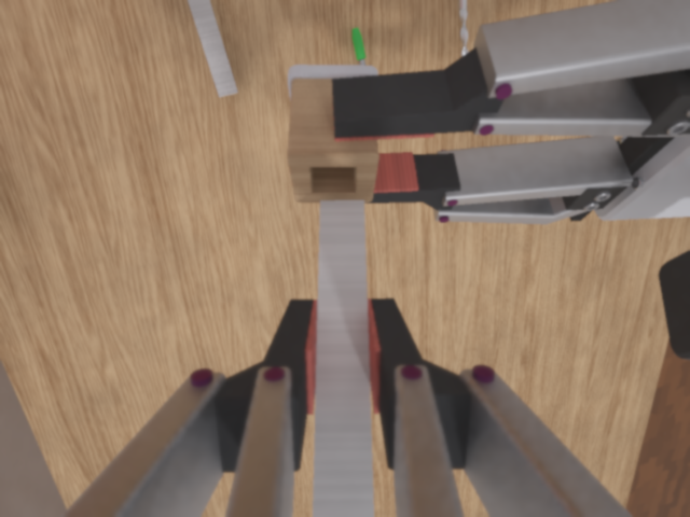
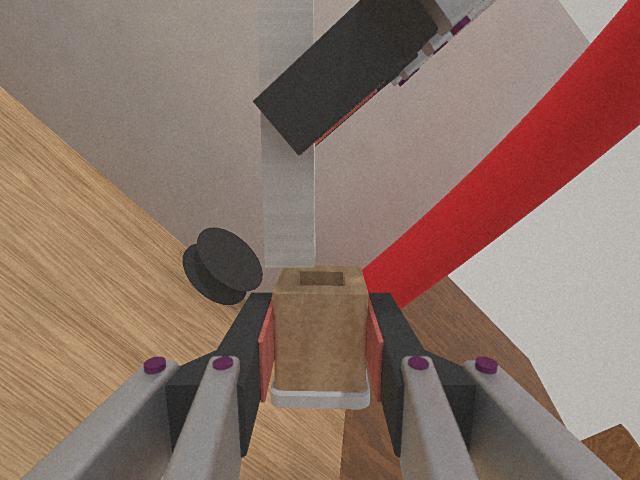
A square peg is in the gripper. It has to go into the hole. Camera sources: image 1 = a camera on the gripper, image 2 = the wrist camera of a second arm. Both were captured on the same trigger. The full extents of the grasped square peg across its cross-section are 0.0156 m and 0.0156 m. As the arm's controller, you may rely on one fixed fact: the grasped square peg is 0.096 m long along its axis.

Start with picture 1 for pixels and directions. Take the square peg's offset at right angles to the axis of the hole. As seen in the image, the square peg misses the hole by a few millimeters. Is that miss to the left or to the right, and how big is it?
To the right, 3.2 mm
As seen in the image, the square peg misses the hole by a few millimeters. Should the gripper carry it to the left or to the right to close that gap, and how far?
To the left, 3.2 mm
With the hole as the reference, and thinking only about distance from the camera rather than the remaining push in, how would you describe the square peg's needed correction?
Closer to the camera
